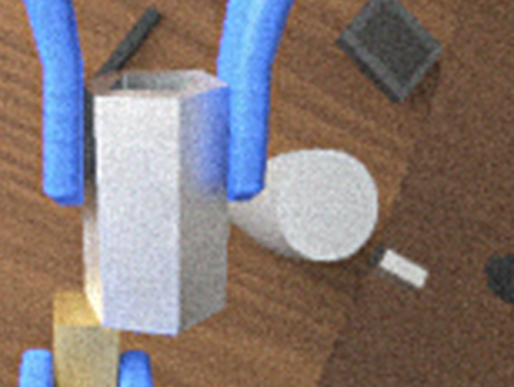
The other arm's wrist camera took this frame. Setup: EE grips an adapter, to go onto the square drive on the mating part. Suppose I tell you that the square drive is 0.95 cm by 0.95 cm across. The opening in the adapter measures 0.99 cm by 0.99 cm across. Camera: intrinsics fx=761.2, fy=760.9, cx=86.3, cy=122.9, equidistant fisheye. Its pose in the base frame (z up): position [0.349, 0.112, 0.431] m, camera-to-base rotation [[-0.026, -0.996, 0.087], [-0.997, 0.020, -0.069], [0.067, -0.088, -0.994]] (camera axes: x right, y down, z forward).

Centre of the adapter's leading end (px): (154, 302)
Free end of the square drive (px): (86, 307)
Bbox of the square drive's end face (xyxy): [52, 291, 121, 324]
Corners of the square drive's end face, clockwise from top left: (54, 291), (118, 291), (121, 324), (52, 324)
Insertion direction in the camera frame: [0.00, 0.96, 0.28]
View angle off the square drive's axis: 60°
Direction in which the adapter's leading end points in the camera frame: [0.04, 0.97, 0.25]

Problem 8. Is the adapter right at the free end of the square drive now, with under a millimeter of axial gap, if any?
Yes
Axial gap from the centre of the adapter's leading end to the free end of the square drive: 0.06 cm
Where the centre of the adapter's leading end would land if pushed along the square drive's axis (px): (154, 305)

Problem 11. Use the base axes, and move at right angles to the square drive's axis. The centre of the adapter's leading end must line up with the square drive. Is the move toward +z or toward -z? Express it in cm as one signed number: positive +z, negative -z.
-0.03

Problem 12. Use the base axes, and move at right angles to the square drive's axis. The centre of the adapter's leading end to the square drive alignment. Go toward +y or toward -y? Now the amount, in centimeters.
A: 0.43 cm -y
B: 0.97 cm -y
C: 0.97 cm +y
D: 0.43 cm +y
C

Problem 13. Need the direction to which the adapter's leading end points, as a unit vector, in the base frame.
[-0.94, -0.04, -0.33]

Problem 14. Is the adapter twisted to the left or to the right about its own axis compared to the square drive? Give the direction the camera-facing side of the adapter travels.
Left

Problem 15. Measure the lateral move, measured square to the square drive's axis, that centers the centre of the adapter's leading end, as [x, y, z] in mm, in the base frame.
[0.1, 9.7, -0.3]

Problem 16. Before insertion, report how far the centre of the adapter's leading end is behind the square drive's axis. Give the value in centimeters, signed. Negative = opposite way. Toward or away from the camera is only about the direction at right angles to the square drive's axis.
+0.08
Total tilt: 3°
